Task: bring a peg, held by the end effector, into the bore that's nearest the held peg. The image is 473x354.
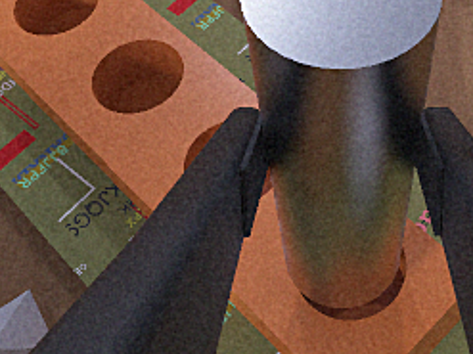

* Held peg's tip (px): (342,252)
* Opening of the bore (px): (350,265)
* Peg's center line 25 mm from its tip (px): (342,203)
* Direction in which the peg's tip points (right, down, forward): [0.00, 0.54, 0.84]
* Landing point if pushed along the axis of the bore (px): (344,264)
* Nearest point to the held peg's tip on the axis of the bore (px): (348,253)
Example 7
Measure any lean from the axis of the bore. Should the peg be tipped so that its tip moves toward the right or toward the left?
Its tip should move toward the right.
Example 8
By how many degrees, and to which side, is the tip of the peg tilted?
4° to the left
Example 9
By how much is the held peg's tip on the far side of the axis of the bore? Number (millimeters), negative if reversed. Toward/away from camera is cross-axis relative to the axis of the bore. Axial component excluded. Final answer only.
0.5
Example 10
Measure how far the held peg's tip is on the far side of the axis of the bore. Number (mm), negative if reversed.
0.5
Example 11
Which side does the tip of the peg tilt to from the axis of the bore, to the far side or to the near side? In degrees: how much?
Far side, 1°
